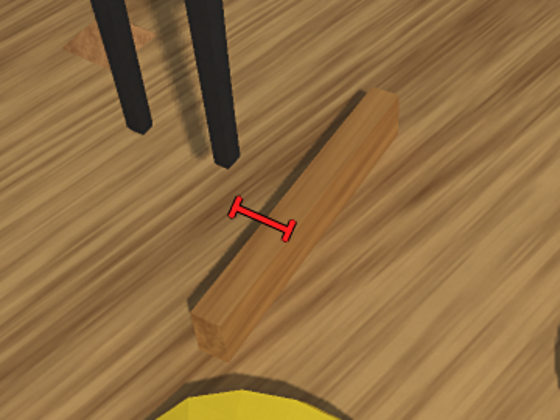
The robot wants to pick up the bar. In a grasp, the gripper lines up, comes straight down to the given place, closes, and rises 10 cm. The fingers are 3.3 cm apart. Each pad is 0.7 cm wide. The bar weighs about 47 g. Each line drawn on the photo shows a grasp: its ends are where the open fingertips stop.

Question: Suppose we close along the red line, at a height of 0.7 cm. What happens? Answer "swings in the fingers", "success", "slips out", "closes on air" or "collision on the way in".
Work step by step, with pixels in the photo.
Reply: Open fingertips: (235, 207) and (288, 230)
Way in: a finger hits the bar at (298, 202).
Answer: collision on the way in
